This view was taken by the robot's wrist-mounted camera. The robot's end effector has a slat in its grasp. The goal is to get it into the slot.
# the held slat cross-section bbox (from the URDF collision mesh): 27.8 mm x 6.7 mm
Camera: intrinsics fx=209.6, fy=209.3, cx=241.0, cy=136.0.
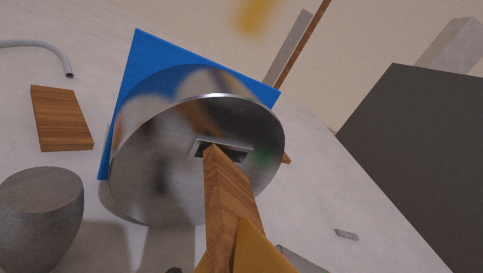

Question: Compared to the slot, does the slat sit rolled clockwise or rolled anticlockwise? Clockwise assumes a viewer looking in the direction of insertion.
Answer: clockwise
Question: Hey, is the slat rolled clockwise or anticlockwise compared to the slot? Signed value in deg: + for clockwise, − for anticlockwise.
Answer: 27
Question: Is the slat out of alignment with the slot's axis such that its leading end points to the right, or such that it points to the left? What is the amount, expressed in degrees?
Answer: right, 10°
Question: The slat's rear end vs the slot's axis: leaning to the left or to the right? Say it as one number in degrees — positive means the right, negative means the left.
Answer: -10
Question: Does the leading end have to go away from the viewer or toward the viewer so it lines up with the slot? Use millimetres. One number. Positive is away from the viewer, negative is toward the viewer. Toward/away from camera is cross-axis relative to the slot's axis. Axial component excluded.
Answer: -1
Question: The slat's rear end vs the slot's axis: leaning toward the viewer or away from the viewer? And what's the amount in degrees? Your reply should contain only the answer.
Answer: toward, 10°
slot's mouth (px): (222, 154)
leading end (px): (226, 164)
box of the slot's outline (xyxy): [193, 144, 248, 163]
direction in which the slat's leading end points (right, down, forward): [-0.18, -0.52, 0.84]
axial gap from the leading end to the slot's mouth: 6 mm
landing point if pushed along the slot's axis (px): (222, 156)
